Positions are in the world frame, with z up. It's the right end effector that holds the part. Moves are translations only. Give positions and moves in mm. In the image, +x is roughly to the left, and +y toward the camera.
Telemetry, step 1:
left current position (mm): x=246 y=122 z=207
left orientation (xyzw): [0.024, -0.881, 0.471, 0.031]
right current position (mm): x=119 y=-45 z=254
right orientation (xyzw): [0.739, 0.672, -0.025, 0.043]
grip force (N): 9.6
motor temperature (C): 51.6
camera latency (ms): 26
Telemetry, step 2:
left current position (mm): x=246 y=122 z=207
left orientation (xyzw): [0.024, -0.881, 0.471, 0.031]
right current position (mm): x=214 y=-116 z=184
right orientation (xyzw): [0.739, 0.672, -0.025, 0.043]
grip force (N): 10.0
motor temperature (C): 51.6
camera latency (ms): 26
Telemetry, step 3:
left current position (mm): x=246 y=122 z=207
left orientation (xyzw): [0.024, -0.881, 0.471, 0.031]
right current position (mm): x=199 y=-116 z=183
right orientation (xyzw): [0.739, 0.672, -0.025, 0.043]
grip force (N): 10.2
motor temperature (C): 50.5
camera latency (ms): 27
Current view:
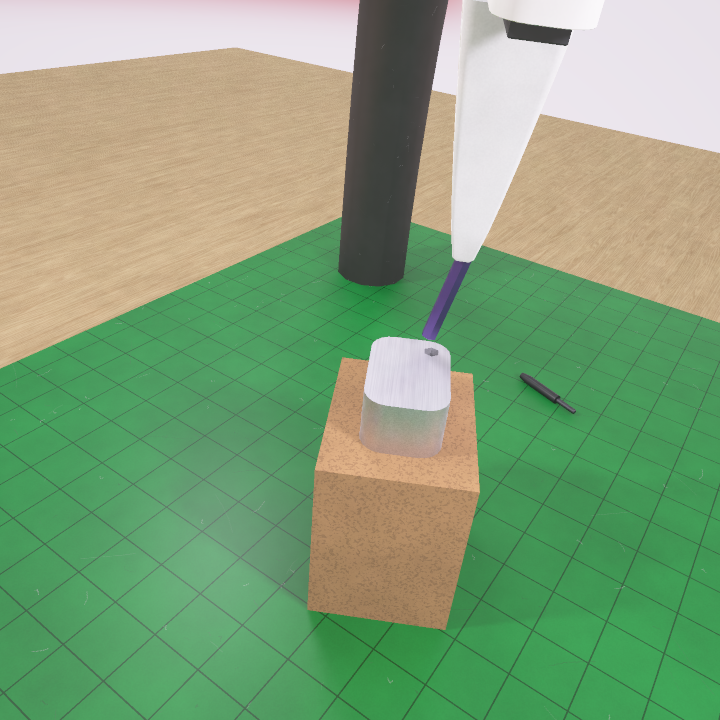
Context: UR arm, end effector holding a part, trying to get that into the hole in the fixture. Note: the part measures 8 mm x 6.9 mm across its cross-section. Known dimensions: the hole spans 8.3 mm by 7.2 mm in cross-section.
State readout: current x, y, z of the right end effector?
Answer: x=199 y=-116 z=183
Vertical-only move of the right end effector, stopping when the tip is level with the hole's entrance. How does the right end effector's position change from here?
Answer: x=0 y=0 z=-7
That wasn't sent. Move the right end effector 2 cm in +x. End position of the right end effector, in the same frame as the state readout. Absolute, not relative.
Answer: x=219 y=-116 z=183
